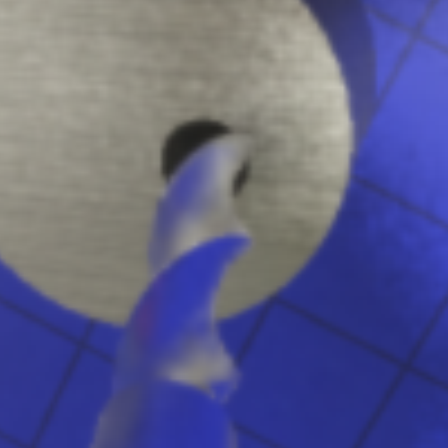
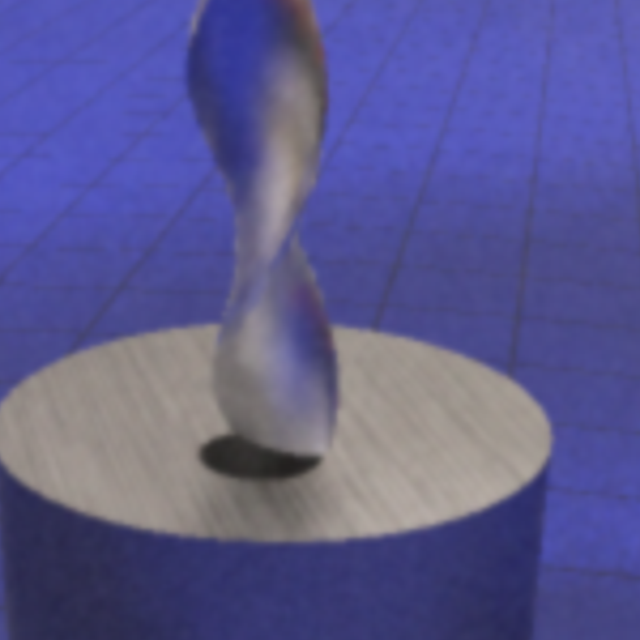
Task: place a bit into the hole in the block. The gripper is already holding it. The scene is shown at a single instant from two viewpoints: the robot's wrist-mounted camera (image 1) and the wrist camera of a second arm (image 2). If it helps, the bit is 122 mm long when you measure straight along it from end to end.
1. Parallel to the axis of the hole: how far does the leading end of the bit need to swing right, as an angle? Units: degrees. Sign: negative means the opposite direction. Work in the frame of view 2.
-3

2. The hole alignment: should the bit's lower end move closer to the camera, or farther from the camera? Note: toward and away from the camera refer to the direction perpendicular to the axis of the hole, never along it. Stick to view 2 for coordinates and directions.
farther

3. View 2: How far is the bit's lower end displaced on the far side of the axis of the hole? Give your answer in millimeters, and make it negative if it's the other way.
-2

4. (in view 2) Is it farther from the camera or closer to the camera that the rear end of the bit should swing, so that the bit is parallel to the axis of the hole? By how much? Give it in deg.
farther, 9°

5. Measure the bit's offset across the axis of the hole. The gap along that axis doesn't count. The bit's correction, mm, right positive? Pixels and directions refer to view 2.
-2 mm

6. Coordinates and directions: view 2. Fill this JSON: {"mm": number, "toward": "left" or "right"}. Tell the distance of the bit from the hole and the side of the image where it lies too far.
{"mm": 2, "toward": "right"}
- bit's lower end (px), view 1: (215, 162)
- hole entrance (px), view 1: (204, 163)
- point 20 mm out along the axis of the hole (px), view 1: (171, 207)
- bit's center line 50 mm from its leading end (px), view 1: (182, 341)
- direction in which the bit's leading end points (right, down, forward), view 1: [0.00, -0.35, 0.94]
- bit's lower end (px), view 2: (278, 432)
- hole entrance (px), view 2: (260, 454)
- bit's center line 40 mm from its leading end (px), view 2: (256, 67)
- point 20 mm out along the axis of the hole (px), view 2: (260, 273)
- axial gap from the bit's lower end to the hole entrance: 3 mm
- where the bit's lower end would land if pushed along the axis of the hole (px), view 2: (277, 462)
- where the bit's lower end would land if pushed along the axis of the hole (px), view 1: (220, 155)
